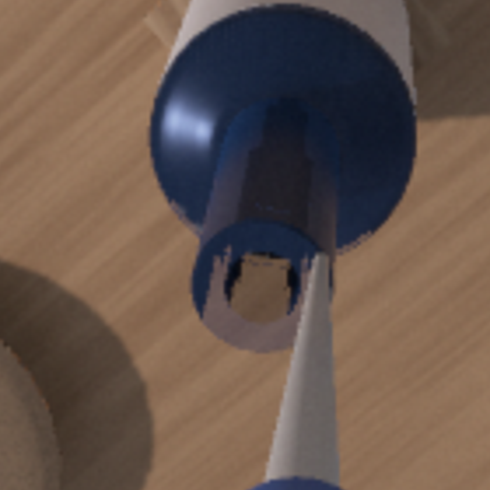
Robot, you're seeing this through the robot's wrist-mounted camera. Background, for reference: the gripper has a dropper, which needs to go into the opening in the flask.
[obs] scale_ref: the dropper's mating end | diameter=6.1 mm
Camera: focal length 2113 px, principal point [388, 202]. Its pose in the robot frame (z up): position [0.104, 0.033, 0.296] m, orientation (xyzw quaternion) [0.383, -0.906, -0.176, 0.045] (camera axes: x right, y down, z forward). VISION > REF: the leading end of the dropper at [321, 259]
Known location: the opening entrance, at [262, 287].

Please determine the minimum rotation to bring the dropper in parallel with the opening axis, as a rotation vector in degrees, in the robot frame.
[5, 3, 0]
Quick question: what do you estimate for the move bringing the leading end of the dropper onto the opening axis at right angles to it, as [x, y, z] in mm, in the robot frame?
[-1.9, 10.4, 0.9]
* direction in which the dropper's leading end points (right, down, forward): [0.01, -0.39, 0.92]
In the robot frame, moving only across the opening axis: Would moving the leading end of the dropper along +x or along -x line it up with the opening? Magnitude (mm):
-x, 1.9 mm
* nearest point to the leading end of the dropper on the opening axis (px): [253, 353]
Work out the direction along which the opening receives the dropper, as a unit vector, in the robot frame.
[0.00, 0.08, -1.00]
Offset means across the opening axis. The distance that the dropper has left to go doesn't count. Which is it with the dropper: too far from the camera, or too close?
Too close to the camera, 9.3 mm.
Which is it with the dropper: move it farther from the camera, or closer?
Move it farther from the camera, 9.3 mm.
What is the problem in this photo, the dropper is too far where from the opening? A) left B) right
B
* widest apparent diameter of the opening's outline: 76 px
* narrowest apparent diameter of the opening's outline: 71 px
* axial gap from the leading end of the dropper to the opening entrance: 16.9 mm
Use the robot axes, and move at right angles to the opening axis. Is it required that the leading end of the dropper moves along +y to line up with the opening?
yes
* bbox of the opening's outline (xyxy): [224, 251, 300, 323]
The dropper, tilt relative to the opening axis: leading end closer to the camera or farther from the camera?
closer
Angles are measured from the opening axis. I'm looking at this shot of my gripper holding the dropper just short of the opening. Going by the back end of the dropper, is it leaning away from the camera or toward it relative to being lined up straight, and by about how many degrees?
Away from the camera, 6°
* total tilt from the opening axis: 6°
